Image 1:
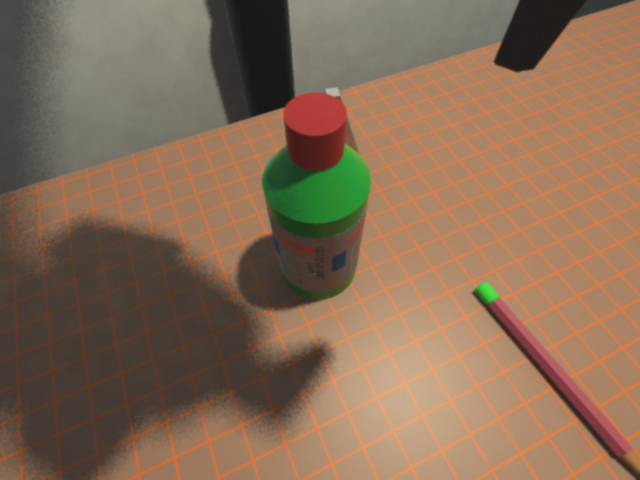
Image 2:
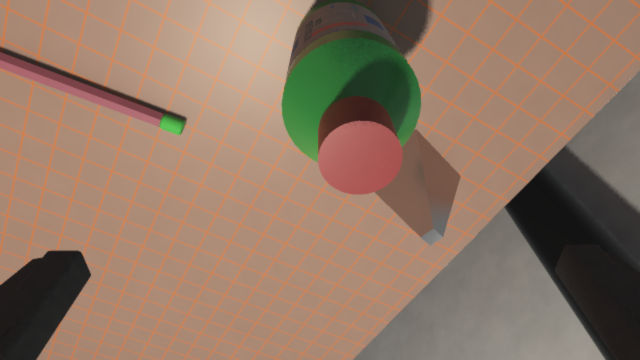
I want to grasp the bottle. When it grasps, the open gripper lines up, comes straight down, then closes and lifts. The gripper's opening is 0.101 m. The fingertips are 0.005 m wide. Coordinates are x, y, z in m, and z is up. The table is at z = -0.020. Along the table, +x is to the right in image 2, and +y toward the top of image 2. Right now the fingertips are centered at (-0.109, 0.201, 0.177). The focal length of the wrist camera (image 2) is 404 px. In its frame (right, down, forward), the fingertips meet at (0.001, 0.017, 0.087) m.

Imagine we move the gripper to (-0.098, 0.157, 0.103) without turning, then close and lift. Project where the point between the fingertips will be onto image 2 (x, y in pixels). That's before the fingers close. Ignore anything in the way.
(345, 215)

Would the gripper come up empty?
Yes.

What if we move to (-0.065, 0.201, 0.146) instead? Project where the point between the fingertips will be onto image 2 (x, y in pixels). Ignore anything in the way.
(477, 182)

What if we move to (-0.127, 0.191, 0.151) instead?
(256, 223)

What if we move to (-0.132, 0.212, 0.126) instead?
(245, 119)

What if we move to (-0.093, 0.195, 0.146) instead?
(376, 201)
